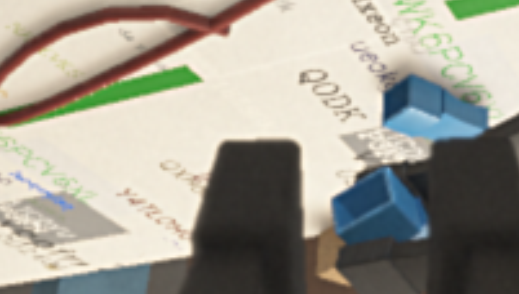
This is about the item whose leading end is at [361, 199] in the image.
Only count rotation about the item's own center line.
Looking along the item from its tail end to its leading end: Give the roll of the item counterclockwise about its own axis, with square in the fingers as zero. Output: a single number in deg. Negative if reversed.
-20

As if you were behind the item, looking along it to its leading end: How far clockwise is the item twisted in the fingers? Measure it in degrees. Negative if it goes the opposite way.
20
